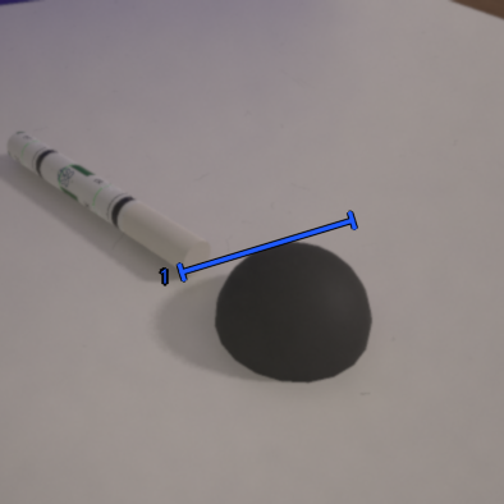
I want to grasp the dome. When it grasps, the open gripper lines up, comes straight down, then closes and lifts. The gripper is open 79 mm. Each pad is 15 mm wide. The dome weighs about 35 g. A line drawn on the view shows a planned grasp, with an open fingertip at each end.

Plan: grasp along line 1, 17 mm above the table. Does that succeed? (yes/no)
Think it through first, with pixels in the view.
Open fingertips: (181, 272) and (352, 220)
Way in: clear.
The fingers overlap it by 7 mm from their tips.
They only catch its edge, so the first finger pushes it aside.
Answer: no
